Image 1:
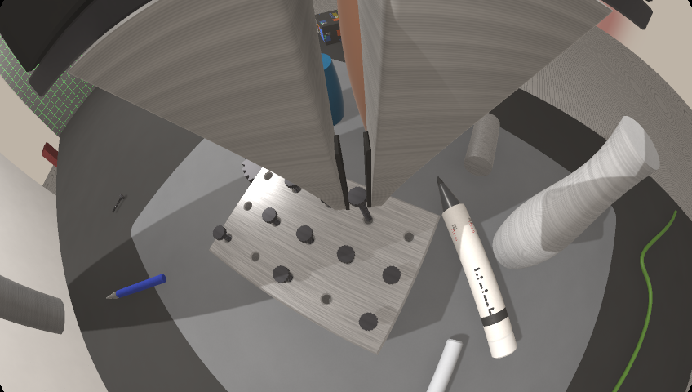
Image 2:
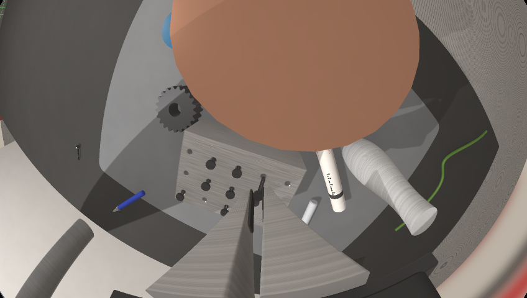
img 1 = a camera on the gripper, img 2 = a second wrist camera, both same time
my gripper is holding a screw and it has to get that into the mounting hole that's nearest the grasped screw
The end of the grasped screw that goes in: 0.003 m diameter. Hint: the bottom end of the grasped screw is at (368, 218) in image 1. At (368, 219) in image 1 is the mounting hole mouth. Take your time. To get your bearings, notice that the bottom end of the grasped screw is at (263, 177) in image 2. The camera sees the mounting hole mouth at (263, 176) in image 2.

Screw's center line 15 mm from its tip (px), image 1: (361, 205)
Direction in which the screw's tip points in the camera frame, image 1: [0.26, 0.43, 0.86]
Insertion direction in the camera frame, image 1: [0.13, 0.45, 0.88]
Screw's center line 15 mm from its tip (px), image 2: (260, 189)
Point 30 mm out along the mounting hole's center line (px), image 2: (262, 200)
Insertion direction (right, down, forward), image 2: [0.02, -0.36, 0.93]
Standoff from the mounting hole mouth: 1.6 mm
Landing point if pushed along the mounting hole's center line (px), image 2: (263, 176)
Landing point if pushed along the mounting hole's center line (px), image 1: (369, 219)
